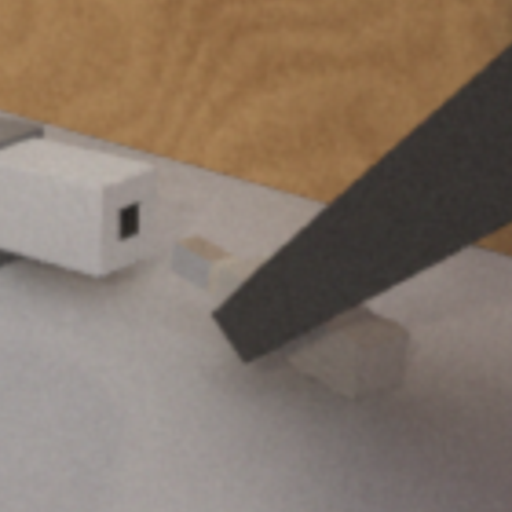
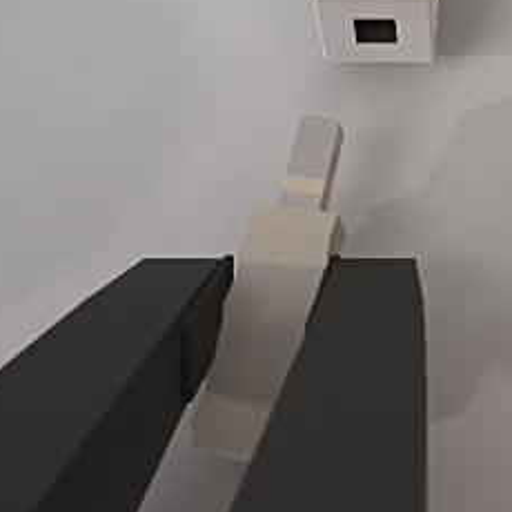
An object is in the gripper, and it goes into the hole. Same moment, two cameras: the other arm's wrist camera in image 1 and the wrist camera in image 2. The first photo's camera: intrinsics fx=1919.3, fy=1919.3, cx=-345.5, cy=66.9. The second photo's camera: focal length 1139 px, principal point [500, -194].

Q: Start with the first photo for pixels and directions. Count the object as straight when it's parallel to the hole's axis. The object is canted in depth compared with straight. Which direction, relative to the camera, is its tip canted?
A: Away from the camera
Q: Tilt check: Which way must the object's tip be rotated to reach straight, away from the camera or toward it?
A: The tip must be rotated 4° toward the camera.
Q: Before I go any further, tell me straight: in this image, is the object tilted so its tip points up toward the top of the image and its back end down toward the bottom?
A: Yes
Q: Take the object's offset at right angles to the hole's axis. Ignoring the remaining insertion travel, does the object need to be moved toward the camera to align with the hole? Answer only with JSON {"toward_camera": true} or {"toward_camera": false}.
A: {"toward_camera": false}
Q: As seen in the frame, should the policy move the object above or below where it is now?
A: Above
